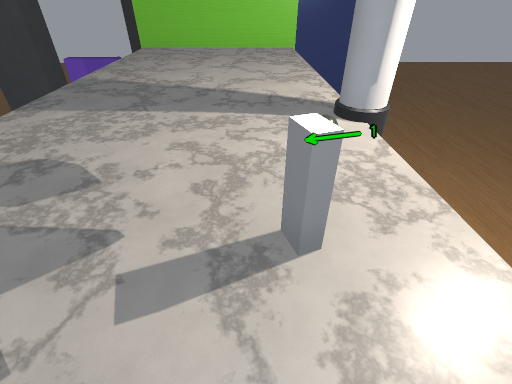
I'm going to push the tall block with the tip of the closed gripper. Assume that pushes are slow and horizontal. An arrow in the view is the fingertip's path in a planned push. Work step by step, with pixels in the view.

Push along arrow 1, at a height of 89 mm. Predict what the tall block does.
Center of mass: (306, 189)
Path: (359, 133) to (307, 139)
The push is 89 mm up, and the edge of the base is 11 mm past the center of mass.
Tipping takes table friction over about 0.1, and most tables have more.
Answer: It starts to tip over.
